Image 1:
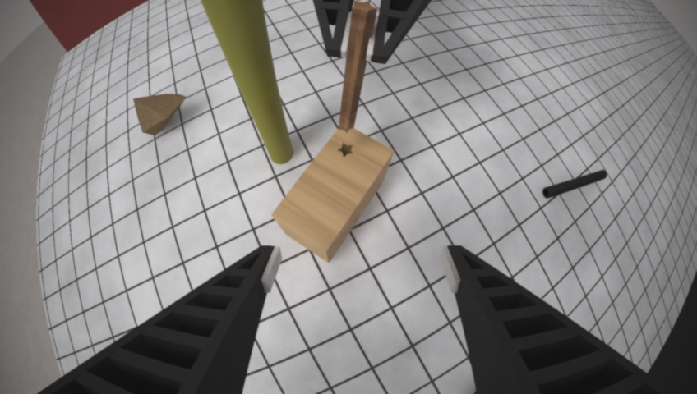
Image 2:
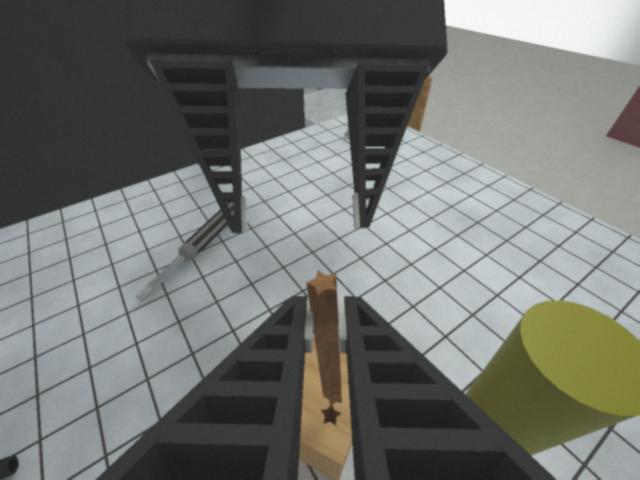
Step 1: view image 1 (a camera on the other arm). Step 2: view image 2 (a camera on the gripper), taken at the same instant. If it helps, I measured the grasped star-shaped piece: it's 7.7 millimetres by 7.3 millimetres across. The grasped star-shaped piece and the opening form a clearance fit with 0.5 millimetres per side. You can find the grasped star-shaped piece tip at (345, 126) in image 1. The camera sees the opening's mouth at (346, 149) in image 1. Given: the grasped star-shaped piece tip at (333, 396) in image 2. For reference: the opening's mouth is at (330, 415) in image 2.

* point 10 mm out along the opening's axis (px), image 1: (346, 140)
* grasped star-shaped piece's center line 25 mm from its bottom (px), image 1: (350, 95)
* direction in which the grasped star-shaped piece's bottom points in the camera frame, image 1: [-0.08, 0.31, 0.95]
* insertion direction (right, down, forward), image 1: [-0.03, 0.35, 0.94]
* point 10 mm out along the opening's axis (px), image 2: (331, 407)
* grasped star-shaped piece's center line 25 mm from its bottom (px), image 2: (330, 367)
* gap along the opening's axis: 0.0229 m
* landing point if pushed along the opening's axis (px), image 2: (332, 415)
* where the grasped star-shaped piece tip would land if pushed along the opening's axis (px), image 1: (344, 149)

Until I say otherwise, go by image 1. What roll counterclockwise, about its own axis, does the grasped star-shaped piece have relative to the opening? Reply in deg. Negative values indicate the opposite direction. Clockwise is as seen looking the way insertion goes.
24

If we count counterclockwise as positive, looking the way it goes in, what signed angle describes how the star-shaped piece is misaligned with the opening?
24°

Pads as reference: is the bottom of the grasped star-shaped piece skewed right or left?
left

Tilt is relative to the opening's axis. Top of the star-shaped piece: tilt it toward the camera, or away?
Away

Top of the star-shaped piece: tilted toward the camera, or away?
Toward

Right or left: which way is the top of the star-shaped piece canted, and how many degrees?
Right, 3 degrees

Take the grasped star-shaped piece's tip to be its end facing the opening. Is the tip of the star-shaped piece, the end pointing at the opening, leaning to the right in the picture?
No
